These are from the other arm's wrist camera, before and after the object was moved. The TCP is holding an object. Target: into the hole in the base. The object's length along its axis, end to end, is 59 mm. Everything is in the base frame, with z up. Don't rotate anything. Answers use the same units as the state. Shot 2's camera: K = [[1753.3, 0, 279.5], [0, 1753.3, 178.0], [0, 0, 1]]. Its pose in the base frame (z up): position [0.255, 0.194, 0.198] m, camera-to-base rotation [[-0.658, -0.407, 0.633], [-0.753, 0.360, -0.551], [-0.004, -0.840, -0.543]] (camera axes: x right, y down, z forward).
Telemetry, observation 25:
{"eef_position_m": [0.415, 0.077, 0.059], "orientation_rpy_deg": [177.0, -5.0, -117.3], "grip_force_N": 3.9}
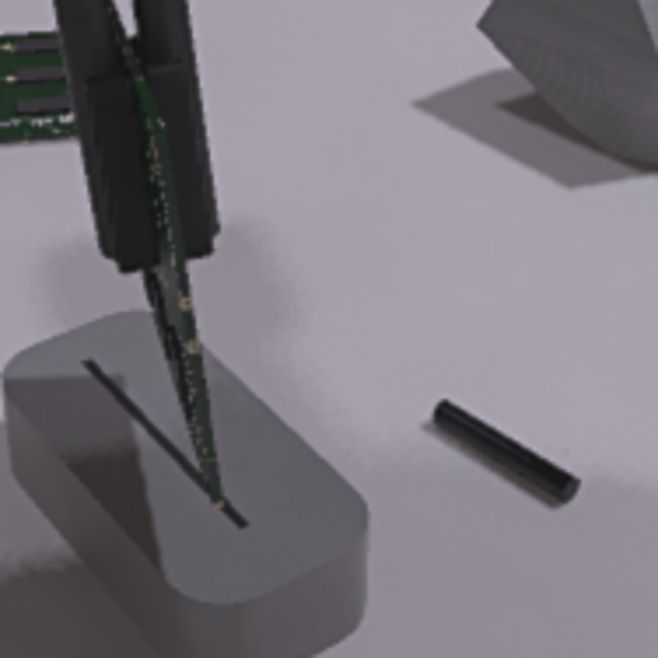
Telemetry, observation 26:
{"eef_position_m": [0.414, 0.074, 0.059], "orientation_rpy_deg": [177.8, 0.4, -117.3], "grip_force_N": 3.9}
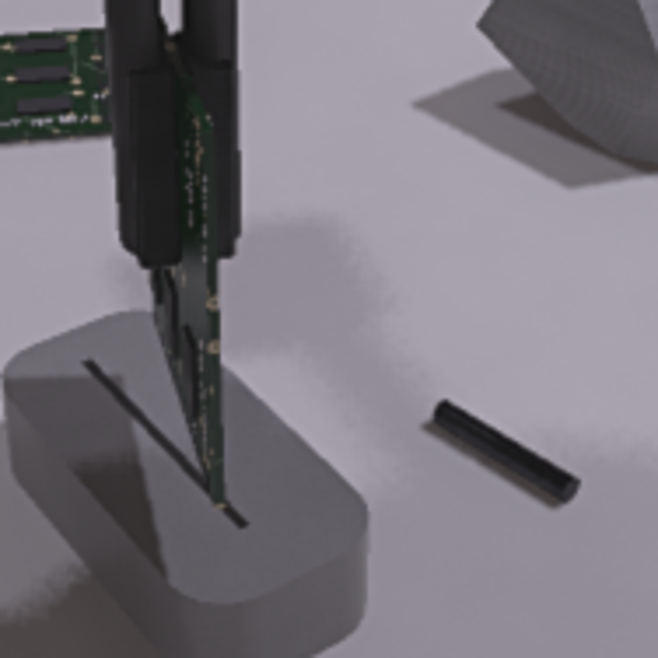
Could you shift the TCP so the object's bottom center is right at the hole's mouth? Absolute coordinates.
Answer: [0.422, 0.073, 0.047]
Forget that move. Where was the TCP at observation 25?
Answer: [0.415, 0.077, 0.059]
